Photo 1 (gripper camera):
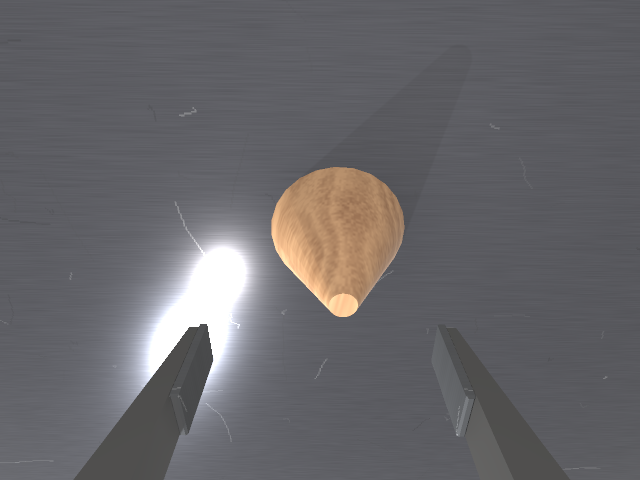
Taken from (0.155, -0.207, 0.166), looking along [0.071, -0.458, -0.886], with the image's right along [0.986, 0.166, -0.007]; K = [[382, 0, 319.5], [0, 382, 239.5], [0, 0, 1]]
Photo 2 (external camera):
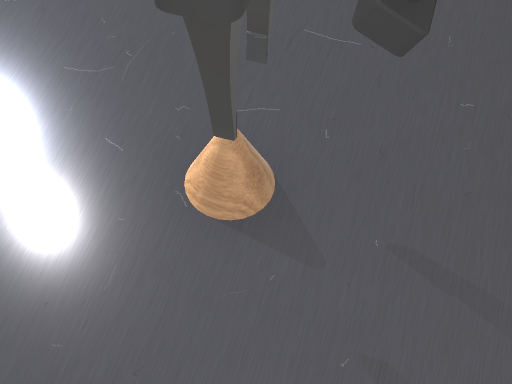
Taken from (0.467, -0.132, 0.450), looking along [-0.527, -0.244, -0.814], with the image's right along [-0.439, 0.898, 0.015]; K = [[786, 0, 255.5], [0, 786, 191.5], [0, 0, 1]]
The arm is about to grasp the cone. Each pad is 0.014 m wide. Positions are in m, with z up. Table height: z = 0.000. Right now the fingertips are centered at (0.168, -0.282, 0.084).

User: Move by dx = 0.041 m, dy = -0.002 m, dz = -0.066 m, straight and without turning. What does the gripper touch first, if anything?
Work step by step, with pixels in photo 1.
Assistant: Path of the gripper's tip: (322, 342) to (413, 253)
Height above the table: 0.084 m to 0.017 m
After 0.050 m, a finger hits the cone at (308, 280).
Answer: The cone

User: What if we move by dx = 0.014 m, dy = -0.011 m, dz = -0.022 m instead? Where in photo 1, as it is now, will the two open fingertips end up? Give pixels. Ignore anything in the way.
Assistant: (267, 325) and (448, 326)

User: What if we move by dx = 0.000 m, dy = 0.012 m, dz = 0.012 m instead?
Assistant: (200, 338) and (461, 339)

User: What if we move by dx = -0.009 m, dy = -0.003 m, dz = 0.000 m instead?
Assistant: (178, 346) and (398, 347)

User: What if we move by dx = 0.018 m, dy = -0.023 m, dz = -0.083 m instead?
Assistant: (288, 266) and (413, 266)
